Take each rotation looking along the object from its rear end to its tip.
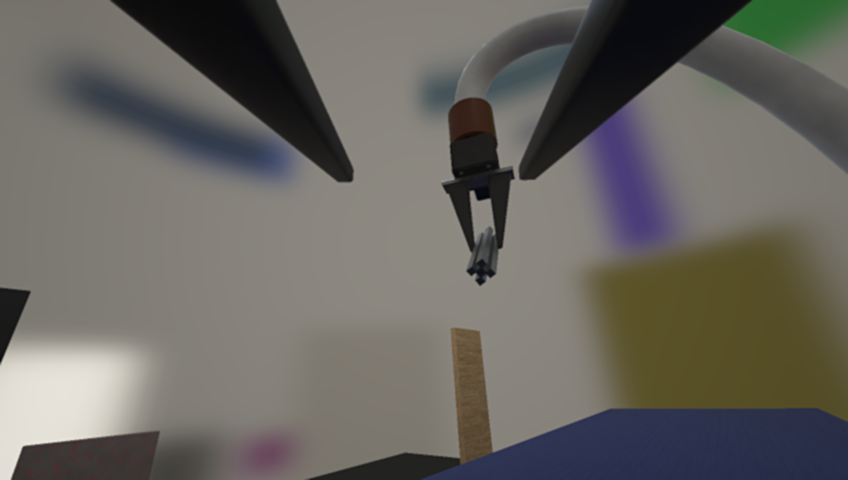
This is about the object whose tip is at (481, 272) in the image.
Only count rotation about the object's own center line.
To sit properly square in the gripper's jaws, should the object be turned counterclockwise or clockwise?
Counterclockwise
